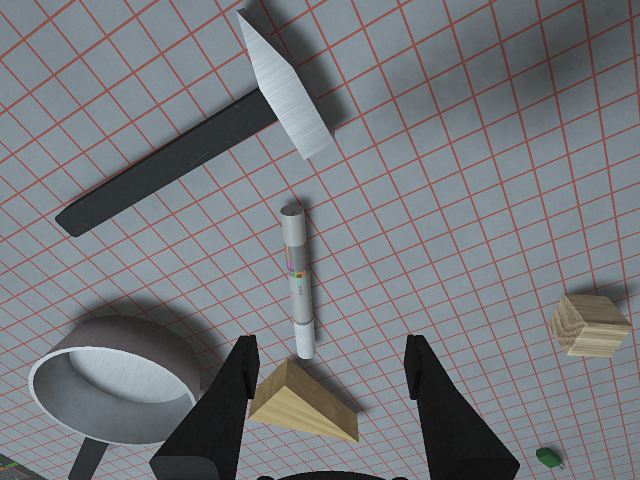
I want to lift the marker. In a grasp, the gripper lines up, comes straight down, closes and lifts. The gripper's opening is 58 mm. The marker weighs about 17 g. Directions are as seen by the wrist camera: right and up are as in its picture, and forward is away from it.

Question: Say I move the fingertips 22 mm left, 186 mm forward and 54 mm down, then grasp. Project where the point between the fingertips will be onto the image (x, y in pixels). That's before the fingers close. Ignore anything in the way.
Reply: [299, 351]

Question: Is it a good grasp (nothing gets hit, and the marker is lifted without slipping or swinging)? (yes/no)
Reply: yes

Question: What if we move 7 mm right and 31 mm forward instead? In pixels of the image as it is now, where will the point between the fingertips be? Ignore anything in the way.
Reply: [344, 330]

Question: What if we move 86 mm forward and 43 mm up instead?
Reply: [327, 239]

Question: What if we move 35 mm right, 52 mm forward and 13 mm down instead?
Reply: [394, 345]
